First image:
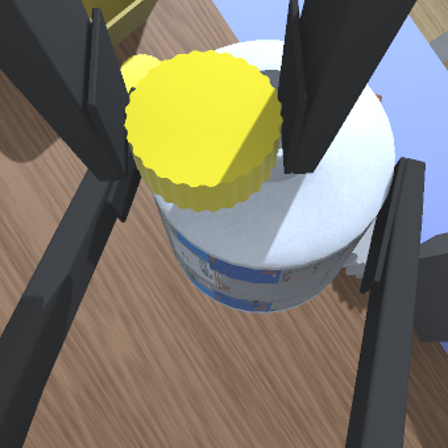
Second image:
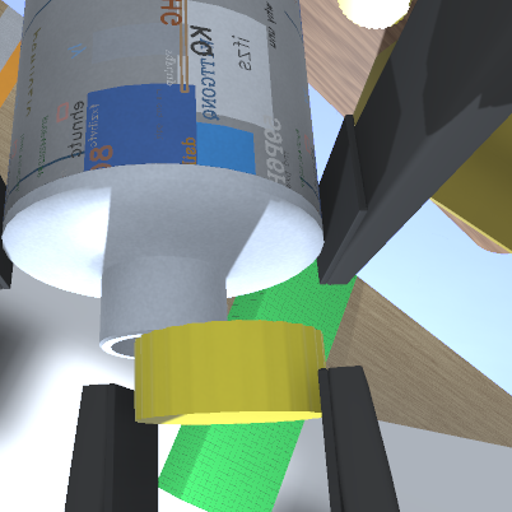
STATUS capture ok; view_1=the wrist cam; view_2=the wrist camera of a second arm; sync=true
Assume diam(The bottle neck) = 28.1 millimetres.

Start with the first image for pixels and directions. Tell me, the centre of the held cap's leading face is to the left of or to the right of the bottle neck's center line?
left
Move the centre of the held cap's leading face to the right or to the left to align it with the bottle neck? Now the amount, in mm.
right, 16.4 mm
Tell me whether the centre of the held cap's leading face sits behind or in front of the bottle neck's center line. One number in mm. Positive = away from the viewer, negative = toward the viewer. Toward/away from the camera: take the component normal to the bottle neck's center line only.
-11.5
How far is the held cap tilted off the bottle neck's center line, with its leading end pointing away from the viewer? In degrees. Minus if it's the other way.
-3
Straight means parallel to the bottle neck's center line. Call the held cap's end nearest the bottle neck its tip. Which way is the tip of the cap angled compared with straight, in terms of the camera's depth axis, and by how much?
Toward the camera, 3°
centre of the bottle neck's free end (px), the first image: [272, 108]
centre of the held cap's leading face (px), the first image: [205, 144]
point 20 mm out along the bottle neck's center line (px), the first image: [276, 65]
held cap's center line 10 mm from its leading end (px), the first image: [203, 124]
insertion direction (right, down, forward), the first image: [0.05, 0.40, 0.91]
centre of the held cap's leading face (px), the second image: [227, 340]
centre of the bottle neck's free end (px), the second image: [164, 348]
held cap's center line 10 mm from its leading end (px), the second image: [230, 393]
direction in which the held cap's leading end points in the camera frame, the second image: [-0.03, -0.95, 0.30]
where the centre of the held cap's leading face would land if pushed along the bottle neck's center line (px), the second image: [227, 329]
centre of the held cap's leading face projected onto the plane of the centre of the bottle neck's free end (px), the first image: [206, 148]
